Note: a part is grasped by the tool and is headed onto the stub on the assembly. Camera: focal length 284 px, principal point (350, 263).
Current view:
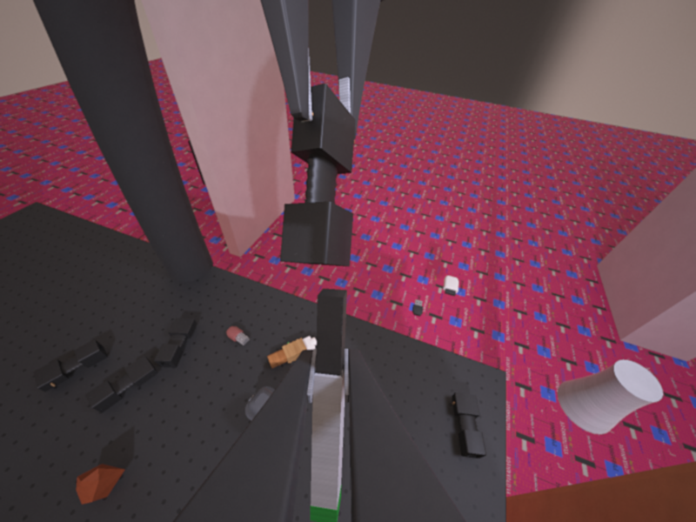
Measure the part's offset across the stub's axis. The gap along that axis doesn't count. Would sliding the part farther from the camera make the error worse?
Yes
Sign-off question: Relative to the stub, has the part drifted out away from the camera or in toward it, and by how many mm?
Out away from the camera, 3.4 mm
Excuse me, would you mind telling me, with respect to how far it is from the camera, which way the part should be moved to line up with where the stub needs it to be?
Nearer the camera
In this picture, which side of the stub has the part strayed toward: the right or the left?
It has strayed toward the left.
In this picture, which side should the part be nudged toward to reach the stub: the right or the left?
It should be nudged toward the right.
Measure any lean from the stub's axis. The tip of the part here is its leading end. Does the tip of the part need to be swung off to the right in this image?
Yes.
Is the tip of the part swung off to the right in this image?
No.
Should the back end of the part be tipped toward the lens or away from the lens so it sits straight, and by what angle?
Toward the lens, 13°
